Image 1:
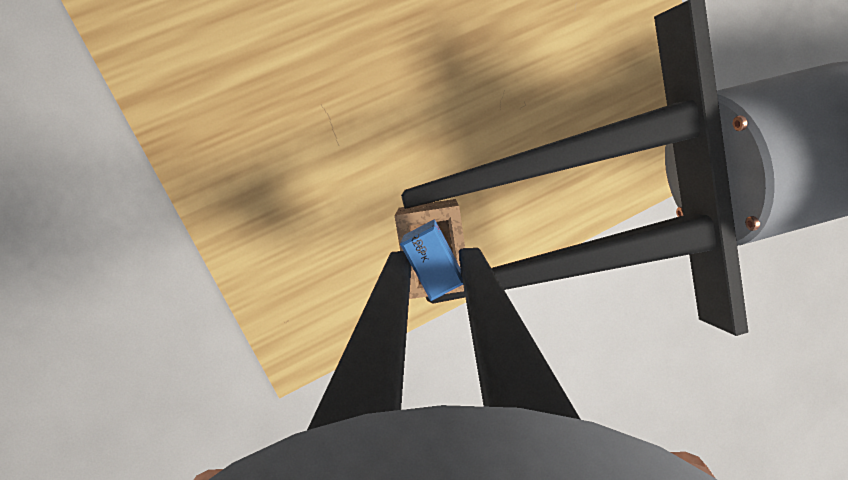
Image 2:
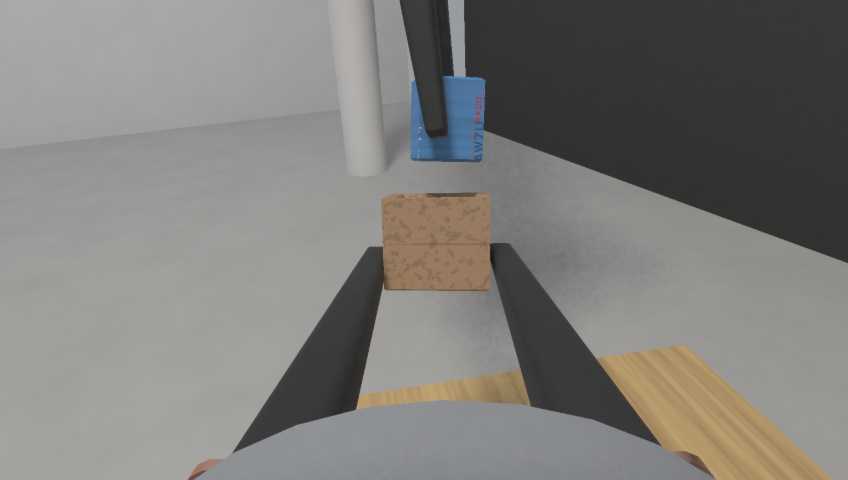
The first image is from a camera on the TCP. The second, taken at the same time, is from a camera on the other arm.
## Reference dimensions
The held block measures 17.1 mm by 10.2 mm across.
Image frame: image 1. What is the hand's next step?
Swing the held block's back end 2° down in the image, pivoting on its leading end. Turn it 19° clockwise, as seen from its back end. Shift the held block 2.2 mm down in the image. Then guide it straight in.
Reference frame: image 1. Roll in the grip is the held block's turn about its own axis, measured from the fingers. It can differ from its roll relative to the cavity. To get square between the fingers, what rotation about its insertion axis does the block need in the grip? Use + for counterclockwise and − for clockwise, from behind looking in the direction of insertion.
-25°
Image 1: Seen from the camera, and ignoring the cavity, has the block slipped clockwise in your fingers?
No
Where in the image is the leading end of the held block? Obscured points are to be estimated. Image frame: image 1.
(432, 251)
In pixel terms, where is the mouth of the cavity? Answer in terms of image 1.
(433, 253)
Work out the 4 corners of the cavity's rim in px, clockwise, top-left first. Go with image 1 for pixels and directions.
(409, 226), (448, 220), (457, 279), (418, 285)
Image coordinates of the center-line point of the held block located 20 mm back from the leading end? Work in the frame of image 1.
(432, 263)
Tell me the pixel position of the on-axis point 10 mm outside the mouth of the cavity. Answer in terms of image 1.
(433, 259)
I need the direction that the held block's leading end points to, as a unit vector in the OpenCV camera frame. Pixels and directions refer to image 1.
[0.02, -0.13, 0.99]
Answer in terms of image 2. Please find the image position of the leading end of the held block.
(445, 161)
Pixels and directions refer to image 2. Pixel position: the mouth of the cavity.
(437, 195)
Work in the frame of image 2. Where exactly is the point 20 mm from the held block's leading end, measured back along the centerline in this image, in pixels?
(447, 84)
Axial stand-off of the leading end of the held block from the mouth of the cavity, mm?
9.0 mm
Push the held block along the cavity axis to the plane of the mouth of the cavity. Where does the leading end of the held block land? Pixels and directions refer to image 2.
(446, 195)
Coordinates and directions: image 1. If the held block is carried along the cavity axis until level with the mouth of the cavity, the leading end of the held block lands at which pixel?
(432, 246)
